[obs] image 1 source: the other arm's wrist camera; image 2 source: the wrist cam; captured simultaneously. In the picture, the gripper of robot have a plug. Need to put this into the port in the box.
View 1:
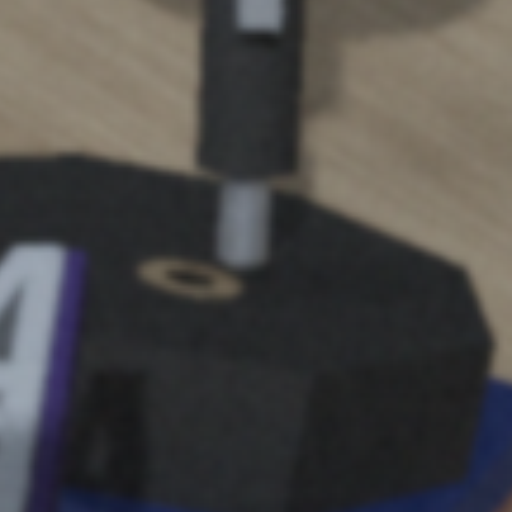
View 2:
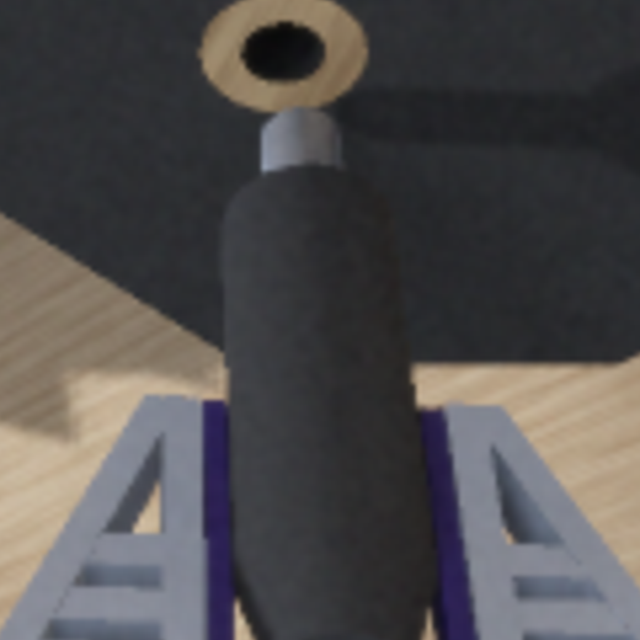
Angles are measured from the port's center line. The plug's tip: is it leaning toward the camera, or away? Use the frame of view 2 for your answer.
away

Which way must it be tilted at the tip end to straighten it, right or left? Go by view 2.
right

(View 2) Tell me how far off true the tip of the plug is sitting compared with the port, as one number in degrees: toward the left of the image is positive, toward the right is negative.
1.8°

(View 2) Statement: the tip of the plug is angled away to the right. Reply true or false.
false

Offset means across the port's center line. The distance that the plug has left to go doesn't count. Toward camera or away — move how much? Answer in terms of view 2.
5 mm toward the camera.

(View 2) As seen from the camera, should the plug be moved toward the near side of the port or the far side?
near

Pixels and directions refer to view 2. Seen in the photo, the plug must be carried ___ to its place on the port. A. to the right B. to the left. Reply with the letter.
B

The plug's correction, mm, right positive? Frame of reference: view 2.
-1 mm

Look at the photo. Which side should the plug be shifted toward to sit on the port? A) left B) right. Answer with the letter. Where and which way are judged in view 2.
A
